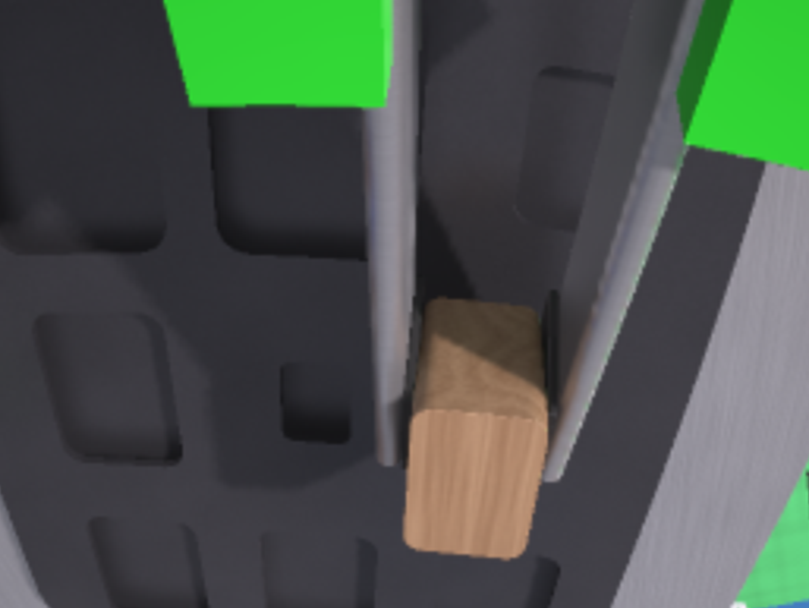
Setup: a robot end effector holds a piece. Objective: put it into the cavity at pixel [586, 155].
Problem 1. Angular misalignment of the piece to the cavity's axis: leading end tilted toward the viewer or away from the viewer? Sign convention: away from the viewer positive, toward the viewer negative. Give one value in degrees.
1

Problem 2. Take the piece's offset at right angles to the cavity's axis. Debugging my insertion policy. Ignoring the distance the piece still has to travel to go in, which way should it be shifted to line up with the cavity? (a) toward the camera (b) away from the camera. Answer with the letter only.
a

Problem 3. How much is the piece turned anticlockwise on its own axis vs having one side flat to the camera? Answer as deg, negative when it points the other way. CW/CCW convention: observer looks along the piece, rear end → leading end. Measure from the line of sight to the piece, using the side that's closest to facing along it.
-4

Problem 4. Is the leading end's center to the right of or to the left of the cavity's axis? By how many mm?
left, 18.6 mm

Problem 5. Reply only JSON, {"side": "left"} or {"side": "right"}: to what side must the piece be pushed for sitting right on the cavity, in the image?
{"side": "right"}

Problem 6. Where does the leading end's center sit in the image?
(475, 370)

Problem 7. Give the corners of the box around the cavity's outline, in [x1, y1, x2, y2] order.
[512, 63, 665, 241]

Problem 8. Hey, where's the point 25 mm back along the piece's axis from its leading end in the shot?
(472, 483)

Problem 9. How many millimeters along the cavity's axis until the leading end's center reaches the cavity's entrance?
10.7 mm

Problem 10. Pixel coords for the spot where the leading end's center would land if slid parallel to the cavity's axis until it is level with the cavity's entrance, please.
(476, 331)
